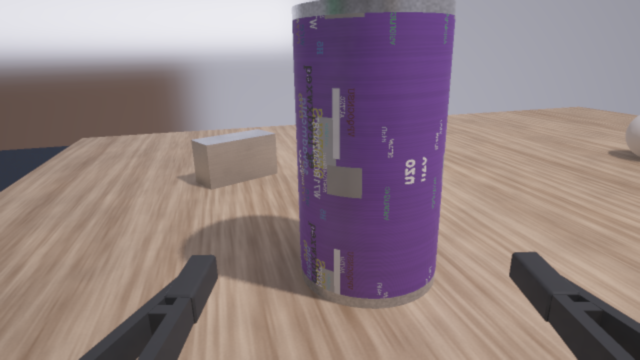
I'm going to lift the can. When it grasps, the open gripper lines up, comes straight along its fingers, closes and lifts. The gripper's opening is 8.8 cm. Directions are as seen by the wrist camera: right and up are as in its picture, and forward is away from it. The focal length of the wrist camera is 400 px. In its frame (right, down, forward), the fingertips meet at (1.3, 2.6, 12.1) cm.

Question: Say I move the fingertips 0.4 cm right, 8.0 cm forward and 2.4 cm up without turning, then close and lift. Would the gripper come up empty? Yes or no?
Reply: No

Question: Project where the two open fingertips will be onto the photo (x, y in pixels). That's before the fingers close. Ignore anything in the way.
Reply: (265, 185) and (441, 183)

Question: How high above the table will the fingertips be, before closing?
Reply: 4.1 cm
